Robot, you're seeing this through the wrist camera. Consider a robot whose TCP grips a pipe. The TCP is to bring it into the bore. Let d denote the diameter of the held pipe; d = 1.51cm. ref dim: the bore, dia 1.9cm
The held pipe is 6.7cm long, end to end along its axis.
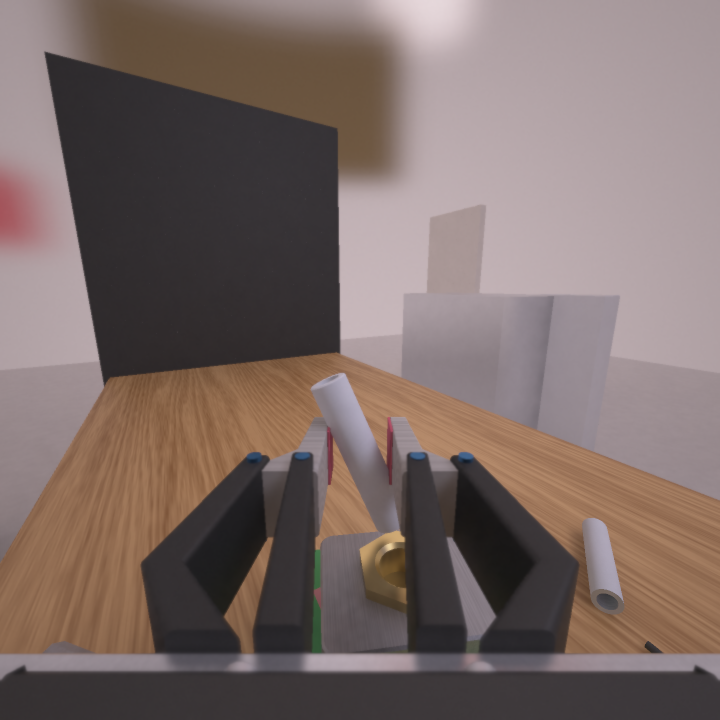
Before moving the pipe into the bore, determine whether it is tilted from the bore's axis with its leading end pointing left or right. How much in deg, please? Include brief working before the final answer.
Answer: Leading end at (391, 519)
50 mm back along its center line: (344, 417)
If it were straight, that would be at (394, 410)
The difference has a component of 50.4 px left
At about 2.48 px/mm, that's 50.4 / 2.48 = 20.3 mm
Its upper end leans asin(20.3 / 50) = 24° that way, so its leading end points right
Final answer: 24 deg right
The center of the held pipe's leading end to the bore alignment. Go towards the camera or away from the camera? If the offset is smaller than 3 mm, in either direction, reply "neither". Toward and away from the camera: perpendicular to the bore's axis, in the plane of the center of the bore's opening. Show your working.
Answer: Leading end at (391, 519), bore at (402, 563)
Gap along the axis ≈ 9.2 mm
Pushed straight in, it lands at (391, 538)
Its miss has a component of 23.7 px away from the camera
Scale that way ≈ 1.87 px/mm
Offset = 23.7 / 1.87 = 12.7 mm
Final answer: towards
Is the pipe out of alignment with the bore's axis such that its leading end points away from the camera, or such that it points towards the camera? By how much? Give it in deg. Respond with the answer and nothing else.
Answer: 1 deg towards
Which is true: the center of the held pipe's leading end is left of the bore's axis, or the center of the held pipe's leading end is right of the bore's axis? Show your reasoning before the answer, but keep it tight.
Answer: Leading end at (391, 519), bore at (402, 563)
Gap along the axis ≈ 9.2 mm
Pushed straight in, it lands at (391, 538)
Its miss has a component of 12.2 px left
Scale that way ≈ 2.43 px/mm
Offset = 12.2 / 2.43 = 5.0 mm
Final answer: left
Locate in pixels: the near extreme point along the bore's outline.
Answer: (402, 584)
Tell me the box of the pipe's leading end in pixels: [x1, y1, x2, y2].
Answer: [375, 507, 408, 533]
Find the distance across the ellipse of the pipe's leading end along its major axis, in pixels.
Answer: 36
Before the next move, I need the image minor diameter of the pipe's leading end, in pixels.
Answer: 22
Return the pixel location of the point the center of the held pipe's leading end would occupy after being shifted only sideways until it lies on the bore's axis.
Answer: (403, 543)
